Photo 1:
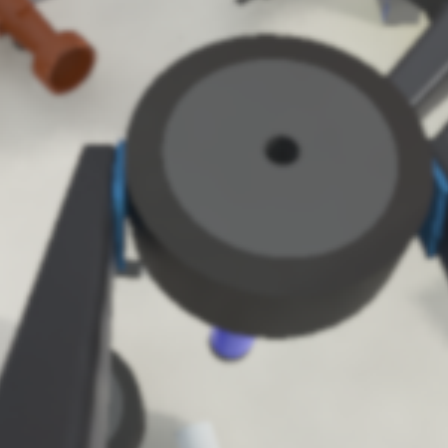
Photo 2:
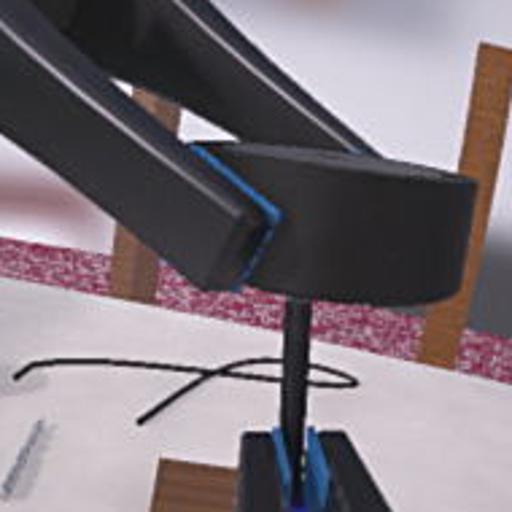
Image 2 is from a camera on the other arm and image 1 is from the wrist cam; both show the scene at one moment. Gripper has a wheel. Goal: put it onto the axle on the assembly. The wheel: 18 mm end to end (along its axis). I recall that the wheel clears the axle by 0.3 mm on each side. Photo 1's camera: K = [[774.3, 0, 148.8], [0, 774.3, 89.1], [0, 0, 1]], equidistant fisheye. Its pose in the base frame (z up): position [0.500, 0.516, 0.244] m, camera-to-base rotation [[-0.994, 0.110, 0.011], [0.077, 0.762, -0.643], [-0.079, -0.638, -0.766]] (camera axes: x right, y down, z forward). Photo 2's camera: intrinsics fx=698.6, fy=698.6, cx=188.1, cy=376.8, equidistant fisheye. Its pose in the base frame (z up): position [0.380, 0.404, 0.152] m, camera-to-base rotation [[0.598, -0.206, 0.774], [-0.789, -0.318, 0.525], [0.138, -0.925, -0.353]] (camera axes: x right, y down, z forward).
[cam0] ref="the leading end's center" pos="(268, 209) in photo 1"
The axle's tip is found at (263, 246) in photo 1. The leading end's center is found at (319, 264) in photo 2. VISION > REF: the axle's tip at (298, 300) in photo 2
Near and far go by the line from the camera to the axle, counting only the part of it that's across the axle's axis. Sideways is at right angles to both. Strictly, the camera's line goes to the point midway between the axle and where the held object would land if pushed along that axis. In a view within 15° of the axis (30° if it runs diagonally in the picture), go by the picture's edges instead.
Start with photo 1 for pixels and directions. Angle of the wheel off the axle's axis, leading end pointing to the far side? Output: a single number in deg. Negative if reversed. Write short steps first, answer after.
Leading end at (268, 209)
10 mm back along its center line: (275, 178)
If it were straight, that would be at (276, 183)
The difference has a component of 5.4 px to the far side
At about 5.72 px/mm, that's 5.4 / 5.72 = 0.9 mm
Its tail end leans asin(0.9 / 10) = 5° that way, so its leading end points to the near side
=> -5
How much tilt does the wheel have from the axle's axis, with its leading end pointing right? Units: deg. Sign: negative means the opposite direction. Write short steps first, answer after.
Leading end at (268, 209)
10 mm back along its center line: (275, 178)
If it were straight, that would be at (276, 183)
The difference has a component of 2.3 px left
At about 6.39 px/mm, that's 2.3 / 6.39 = 0.4 mm
Its tail end leans asin(0.4 / 10) = 2° that way, so its leading end points right
=> 2
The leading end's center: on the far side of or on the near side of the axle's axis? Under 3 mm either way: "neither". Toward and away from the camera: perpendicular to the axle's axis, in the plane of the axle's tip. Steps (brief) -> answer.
Photo 1: leading end at (268, 209), axle at (263, 246)
Photo 2: leading end at (319, 264), axle at (298, 300)
Let g be the gap along the axis, d the offset away from photo 1's camera, and s the offset to the right in photo 1
s ≈ -1.1 mm
In photo 1 it looks 6.1 mm out along the axis: 0.38 g + 0.93 d + 0.01 s = 6.1
In photo 2 it looks 6.0 mm out along the axis: 0.98 g - 0.17 d - 0.13 s = 6.0
Solving: g = 6.6 mm, d = 3.9 mm
=> Far side
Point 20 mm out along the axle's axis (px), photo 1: (279, 198)
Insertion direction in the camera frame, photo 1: [0.01, 0.54, 0.84]
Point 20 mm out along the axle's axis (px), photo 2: (302, 182)
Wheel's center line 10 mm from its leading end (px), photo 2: (327, 205)
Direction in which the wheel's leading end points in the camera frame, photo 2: [-0.08, 0.92, 0.39]
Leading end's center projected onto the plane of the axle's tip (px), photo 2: (317, 304)
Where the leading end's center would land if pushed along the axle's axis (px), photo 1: (263, 225)
